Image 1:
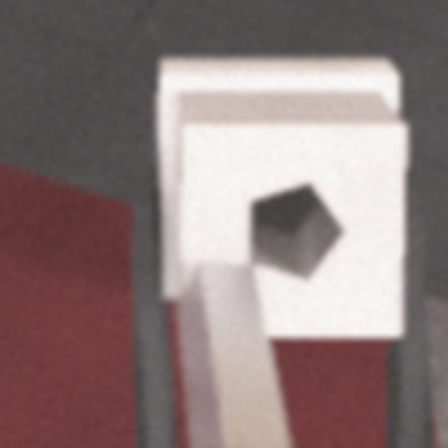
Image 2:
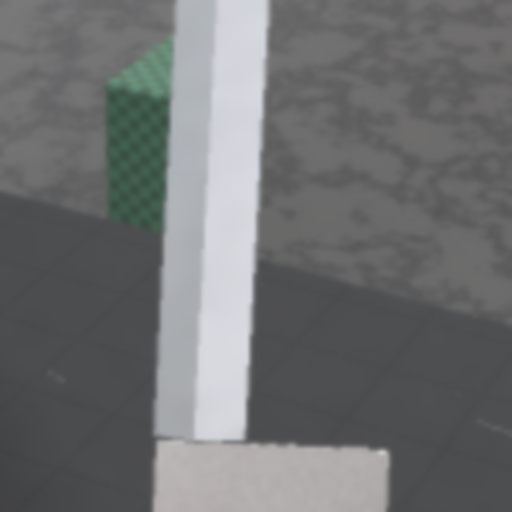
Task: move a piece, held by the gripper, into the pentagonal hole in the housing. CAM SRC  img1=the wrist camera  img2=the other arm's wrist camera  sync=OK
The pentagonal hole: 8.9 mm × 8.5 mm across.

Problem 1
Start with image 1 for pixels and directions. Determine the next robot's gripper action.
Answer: Tilt the piece's back end 6° toward the top of the picture, pivoting on its tip. Turn it 24° anticlockwise, as seen from its back end. Move the piece 6.0 mm to the right and 5.7 mm toward the top of the picture. Then guide it straight in.
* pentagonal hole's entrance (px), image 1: x=292, y=231
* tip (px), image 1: x=222, y=298
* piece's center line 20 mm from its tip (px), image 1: x=235, y=385
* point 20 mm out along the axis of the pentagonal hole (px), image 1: x=310, y=286
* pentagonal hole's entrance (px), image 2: x=272, y=445
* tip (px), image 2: x=201, y=436
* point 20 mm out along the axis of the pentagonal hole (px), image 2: x=282, y=216
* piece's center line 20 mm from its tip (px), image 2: x=214, y=197
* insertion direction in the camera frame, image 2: [-0.05, 1.00, -0.03]
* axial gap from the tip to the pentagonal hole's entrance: 0.5 mm
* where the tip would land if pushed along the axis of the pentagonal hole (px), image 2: x=201, y=442
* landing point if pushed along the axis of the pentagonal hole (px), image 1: x=221, y=296
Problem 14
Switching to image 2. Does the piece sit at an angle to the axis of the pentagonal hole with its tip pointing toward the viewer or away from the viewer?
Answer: away
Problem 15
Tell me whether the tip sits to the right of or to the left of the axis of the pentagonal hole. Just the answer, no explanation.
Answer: left
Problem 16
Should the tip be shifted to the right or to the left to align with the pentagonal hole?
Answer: right
